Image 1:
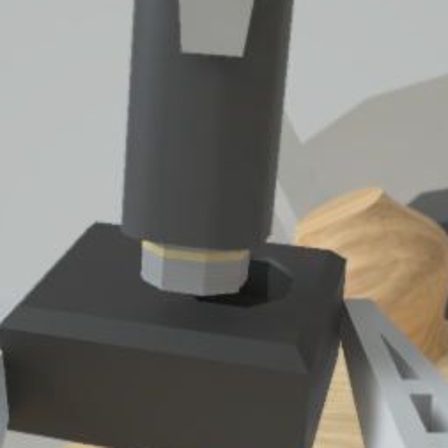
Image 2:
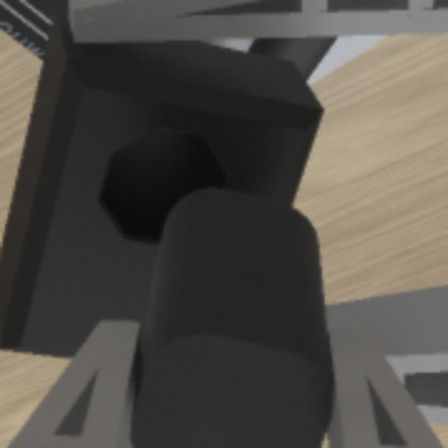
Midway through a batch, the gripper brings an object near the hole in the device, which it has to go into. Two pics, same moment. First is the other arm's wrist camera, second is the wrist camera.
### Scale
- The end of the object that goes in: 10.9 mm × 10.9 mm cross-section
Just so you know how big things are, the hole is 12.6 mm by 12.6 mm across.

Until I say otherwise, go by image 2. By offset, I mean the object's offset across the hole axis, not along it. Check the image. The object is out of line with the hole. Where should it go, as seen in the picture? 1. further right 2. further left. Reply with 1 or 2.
2
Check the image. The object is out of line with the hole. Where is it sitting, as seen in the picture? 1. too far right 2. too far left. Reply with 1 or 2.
1
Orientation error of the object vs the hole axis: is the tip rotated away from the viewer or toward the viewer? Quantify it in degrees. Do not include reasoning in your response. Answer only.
8° away
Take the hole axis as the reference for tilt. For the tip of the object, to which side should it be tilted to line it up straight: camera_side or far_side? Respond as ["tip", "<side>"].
["tip", "camera_side"]
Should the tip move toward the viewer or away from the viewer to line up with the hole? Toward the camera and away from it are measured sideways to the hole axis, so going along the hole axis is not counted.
Toward
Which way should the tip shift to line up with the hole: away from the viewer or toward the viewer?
Toward
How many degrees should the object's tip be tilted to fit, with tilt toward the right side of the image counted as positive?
-10°
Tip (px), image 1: (194, 281)
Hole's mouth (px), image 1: (236, 278)
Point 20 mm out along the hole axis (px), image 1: (241, 114)
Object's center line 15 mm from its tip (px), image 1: (204, 144)
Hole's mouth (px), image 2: (164, 188)
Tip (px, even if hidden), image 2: (236, 238)
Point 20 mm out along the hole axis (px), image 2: (198, 282)
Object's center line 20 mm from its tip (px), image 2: (234, 327)
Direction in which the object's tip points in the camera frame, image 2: [0.00, -0.47, 0.88]
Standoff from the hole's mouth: 3.3 mm
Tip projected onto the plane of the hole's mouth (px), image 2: (230, 224)
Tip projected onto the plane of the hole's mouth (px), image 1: (194, 307)
